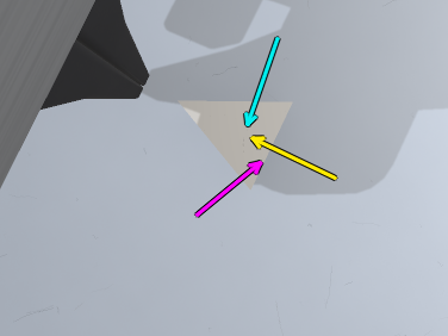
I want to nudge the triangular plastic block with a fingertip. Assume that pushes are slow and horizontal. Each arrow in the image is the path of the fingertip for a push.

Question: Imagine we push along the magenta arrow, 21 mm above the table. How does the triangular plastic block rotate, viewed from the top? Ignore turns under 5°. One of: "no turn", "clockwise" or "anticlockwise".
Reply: anticlockwise

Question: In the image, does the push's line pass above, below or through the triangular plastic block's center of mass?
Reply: Below it

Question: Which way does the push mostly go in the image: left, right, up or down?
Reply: right

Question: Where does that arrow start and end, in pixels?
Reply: From (197, 214) to (260, 162)
